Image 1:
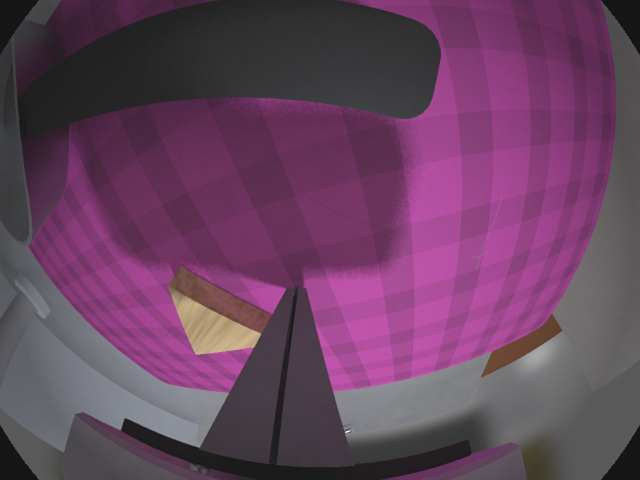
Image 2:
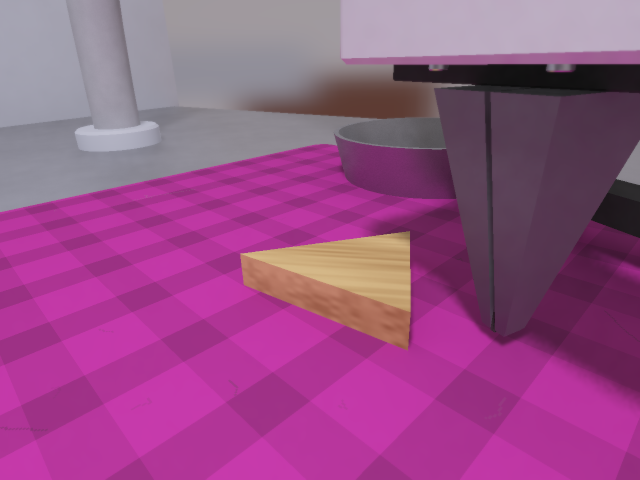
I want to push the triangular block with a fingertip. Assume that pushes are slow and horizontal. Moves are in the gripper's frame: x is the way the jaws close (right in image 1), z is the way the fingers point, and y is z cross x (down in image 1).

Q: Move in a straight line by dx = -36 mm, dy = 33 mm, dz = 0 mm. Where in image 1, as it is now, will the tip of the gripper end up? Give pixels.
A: (239, 327)

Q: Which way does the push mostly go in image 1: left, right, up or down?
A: left

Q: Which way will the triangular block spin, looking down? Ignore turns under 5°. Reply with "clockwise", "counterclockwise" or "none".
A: clockwise

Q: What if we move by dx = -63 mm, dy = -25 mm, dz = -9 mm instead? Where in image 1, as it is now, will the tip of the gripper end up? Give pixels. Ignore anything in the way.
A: (153, 259)
